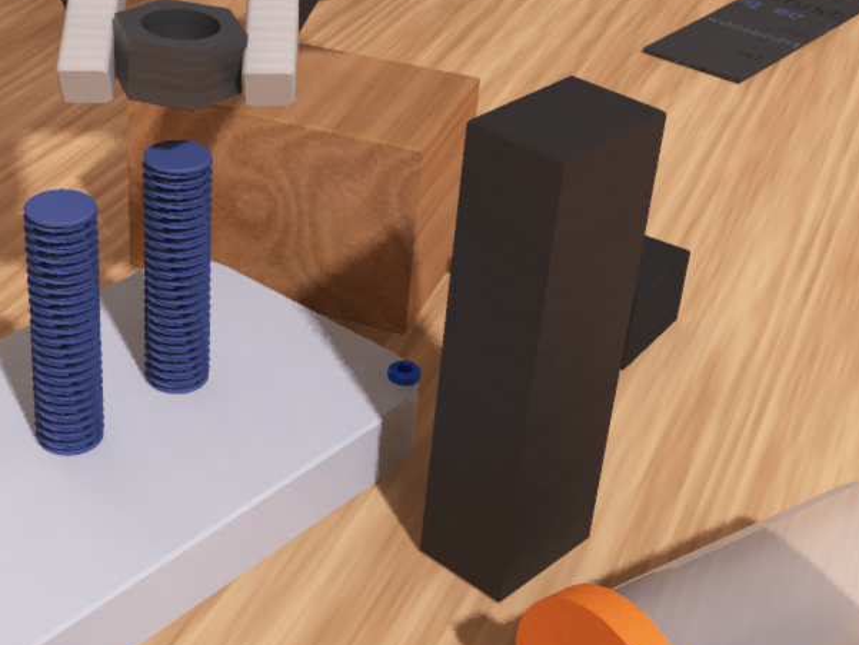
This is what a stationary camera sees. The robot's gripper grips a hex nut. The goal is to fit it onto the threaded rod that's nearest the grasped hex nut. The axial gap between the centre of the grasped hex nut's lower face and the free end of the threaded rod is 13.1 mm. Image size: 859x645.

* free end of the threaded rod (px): x=177, y=154
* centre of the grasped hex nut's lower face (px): x=177, y=82
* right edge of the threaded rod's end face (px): x=211, y=154
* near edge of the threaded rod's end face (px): x=177, y=169
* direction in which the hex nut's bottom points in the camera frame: [-0.07, 0.84, 0.53]
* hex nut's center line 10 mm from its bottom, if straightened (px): x=177, y=25
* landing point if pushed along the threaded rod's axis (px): x=177, y=154

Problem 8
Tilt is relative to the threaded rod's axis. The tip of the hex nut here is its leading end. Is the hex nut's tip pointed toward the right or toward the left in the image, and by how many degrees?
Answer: Toward the left, 3°

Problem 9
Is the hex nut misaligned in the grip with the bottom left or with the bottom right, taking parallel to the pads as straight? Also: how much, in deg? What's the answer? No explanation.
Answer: 5° left

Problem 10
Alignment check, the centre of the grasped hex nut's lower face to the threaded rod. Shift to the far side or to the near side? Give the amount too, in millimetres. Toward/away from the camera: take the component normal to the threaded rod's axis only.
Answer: 0 mm
